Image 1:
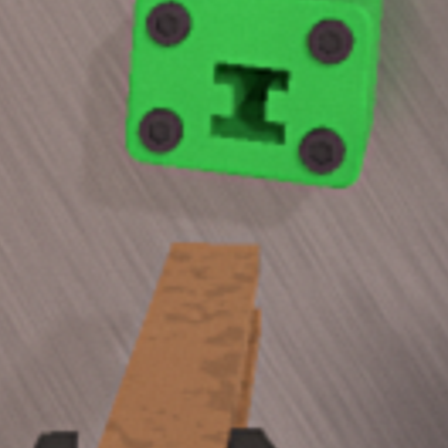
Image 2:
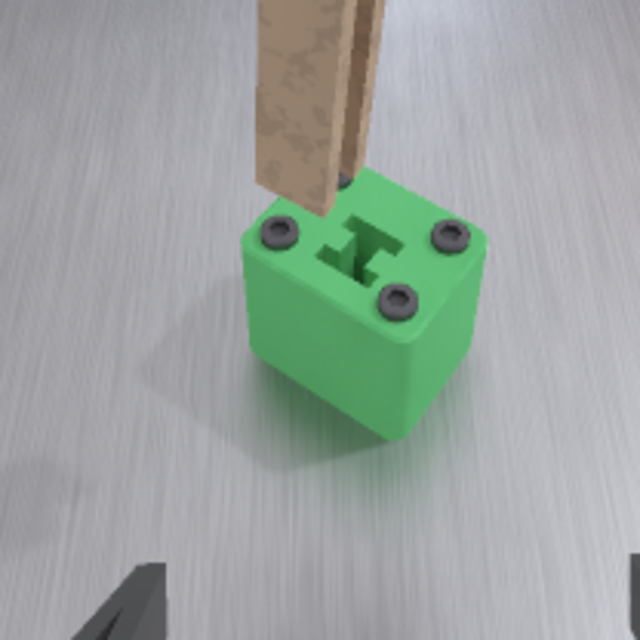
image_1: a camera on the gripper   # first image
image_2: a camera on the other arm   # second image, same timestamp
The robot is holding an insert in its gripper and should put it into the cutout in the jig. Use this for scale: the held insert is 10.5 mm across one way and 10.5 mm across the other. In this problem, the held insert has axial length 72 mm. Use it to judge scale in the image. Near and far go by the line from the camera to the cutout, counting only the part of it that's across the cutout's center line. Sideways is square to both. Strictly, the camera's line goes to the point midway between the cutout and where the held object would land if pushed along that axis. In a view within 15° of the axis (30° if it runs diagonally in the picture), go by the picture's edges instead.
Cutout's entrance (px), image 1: (249, 103)
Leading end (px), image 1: (216, 286)
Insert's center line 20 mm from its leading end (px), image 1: (201, 347)
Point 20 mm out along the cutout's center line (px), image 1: (228, 133)
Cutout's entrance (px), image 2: (360, 250)
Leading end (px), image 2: (310, 174)
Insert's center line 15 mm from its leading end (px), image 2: (315, 98)
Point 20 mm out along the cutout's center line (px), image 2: (362, 168)
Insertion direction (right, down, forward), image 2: [-0.02, 0.71, 0.71]
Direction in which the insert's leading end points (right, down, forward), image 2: [-0.08, 0.67, 0.74]
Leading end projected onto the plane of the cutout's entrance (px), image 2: (312, 321)
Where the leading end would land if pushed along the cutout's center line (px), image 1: (254, 210)

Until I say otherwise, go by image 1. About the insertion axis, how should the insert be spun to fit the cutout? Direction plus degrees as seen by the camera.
CW 5°

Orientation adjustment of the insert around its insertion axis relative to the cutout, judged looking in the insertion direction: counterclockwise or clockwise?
clockwise

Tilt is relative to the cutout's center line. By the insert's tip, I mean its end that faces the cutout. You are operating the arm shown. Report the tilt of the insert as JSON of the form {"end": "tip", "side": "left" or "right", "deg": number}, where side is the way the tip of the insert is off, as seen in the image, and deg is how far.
{"end": "tip", "side": "left", "deg": 4}

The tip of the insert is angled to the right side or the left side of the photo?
It is angled to the left side.

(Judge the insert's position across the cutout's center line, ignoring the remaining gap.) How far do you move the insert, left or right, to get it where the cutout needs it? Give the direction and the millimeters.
8 mm left

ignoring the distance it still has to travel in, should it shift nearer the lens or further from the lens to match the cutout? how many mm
nearer the lens, 13 mm
